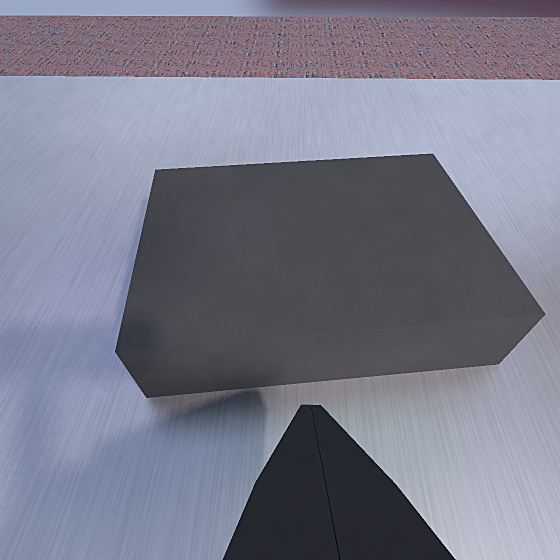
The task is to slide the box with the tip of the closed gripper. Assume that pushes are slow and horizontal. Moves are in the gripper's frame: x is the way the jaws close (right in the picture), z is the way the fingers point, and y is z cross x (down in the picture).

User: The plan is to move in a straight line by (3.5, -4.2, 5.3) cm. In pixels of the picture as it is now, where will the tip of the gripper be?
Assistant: (375, 280)

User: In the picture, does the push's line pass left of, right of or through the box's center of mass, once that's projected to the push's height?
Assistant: Right of it

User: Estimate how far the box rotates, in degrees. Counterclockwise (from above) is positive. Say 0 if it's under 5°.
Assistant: 16

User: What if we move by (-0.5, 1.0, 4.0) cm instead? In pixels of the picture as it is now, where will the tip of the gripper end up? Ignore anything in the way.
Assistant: (293, 388)
